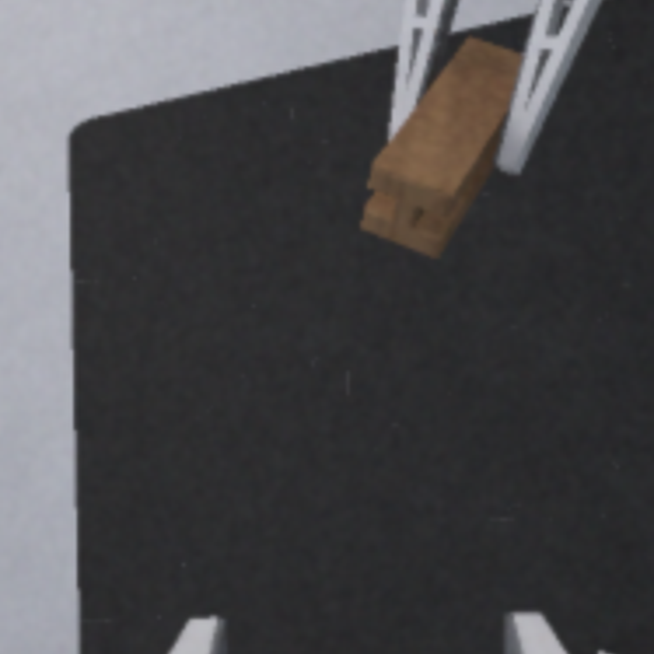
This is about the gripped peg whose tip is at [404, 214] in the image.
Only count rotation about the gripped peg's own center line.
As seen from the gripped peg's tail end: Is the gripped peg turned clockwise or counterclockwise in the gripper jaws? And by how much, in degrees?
11° counterclockwise

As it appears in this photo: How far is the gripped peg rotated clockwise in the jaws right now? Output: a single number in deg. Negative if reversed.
+11
